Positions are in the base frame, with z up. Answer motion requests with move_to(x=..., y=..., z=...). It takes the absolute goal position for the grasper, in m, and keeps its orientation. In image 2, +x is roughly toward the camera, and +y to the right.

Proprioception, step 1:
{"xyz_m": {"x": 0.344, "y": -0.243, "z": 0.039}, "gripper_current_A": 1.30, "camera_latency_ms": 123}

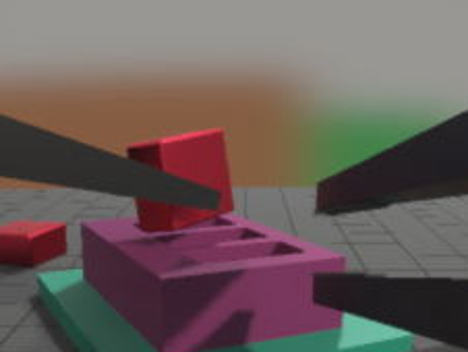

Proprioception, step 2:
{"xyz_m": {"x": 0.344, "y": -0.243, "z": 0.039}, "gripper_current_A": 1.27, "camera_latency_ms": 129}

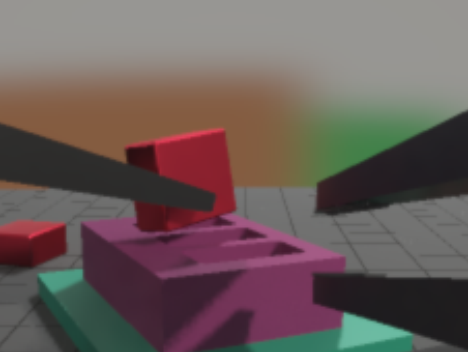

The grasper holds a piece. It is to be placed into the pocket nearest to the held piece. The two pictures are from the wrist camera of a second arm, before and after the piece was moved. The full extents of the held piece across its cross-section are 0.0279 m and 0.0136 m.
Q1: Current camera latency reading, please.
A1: 129 ms
